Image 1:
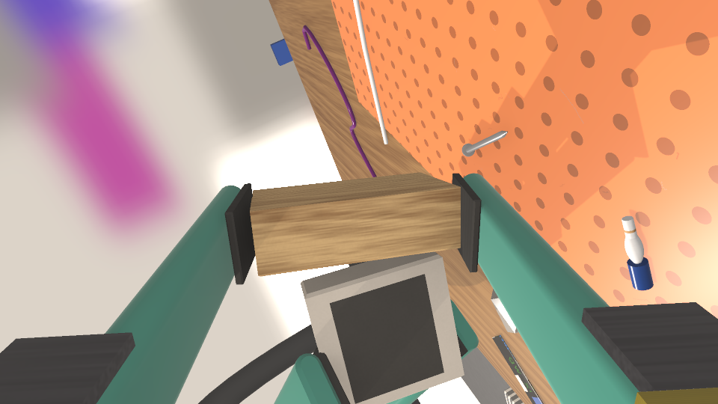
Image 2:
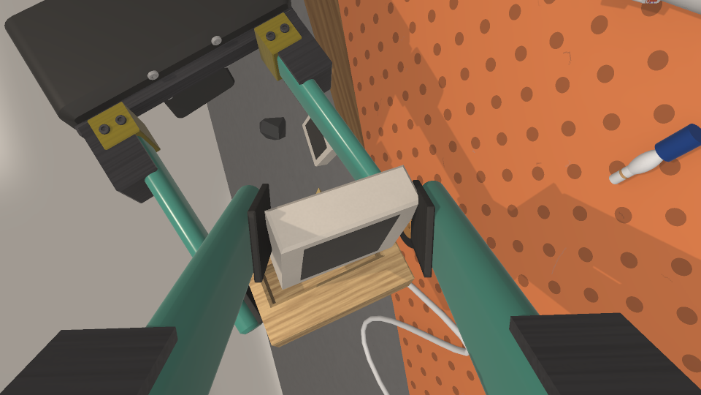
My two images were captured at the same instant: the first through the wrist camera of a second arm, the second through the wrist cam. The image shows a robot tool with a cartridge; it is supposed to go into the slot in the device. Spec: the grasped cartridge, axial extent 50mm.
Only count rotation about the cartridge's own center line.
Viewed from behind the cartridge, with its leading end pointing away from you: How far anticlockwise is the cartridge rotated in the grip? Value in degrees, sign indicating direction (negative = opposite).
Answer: 22
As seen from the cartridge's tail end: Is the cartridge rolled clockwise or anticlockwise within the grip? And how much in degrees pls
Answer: 22 degrees anticlockwise
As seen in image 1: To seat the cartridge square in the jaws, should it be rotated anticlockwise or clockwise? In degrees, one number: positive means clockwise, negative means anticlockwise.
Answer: -22
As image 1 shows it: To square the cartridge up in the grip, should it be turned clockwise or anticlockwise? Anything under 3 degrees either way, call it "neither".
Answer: Anticlockwise
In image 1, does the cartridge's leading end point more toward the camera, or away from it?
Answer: Toward
